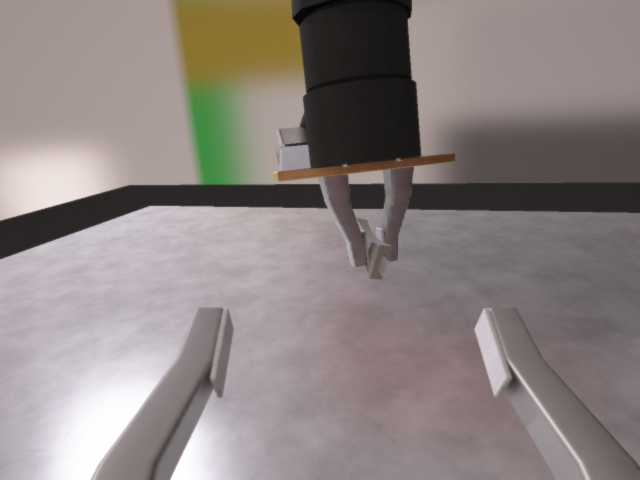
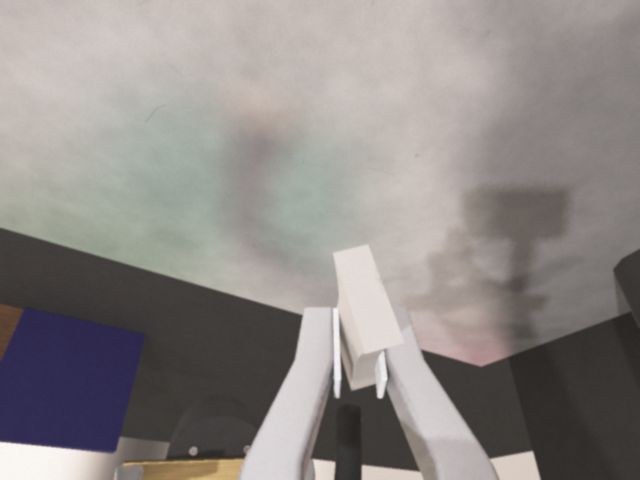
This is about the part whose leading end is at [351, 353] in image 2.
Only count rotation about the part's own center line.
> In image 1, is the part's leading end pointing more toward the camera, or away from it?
Toward
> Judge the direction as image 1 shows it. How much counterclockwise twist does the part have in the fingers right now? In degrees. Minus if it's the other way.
-15.5
